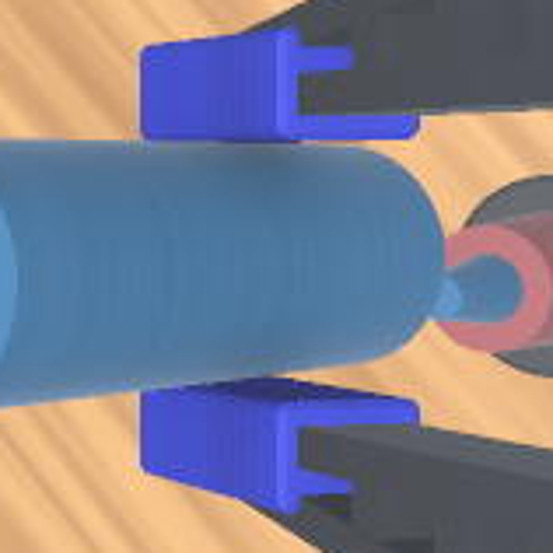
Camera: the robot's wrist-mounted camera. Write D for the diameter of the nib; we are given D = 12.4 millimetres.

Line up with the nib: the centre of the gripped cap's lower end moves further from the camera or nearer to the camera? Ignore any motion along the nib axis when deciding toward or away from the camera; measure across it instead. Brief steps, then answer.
Leading end at [342, 254], nib at [439, 298]
Gap along the axis ≈ 21.2 mm
Pushed straight on, it lands at [445, 240]
Its miss has a component of 17.2 px nearer to the camera
Scale that way ≈ 11.93 px/mm
Offset = 17.2 / 11.93 = 1.4 mm
Answer: further
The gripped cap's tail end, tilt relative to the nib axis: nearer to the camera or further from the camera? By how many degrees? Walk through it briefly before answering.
If it were straight, the gripped cap would be seen about 23° from end-on
It's seen about 29° from end-on
Its tail end leans 29 - 23 = 6° further from the camera, so its leading end points nearer to the camera
Answer: 6° further
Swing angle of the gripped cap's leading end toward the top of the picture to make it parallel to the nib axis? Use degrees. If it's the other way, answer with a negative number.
3
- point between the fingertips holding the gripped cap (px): [201, 258]
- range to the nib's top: 18.9 cm
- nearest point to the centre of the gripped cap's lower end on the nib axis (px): [336, 317]
